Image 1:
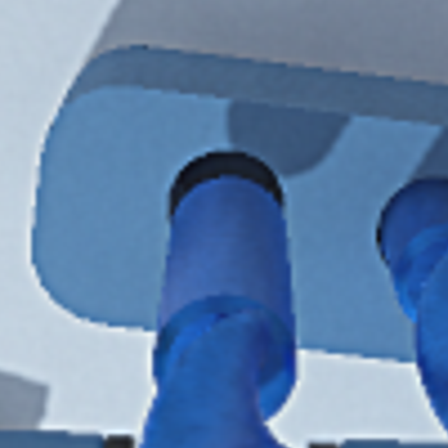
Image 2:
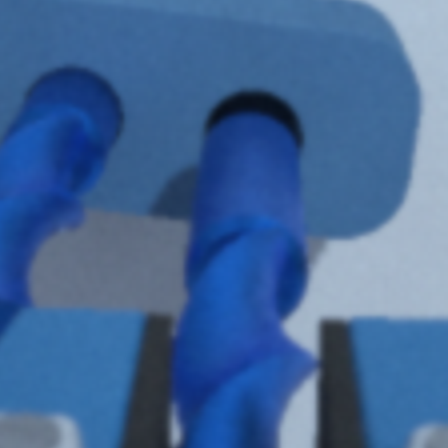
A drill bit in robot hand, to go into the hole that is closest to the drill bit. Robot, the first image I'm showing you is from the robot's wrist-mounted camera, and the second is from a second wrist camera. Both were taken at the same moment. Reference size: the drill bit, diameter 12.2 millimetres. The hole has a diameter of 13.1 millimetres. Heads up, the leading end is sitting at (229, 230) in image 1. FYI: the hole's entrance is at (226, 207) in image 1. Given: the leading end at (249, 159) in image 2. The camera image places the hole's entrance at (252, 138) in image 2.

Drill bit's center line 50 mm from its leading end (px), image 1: (224, 406)
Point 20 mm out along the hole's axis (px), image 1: (224, 258)
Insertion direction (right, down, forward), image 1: [0.01, -0.19, 0.98]
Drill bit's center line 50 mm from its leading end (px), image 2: (245, 310)
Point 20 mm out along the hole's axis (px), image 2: (251, 184)
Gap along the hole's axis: 9.4 mm
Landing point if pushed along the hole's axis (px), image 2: (249, 138)
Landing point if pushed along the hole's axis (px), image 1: (229, 207)
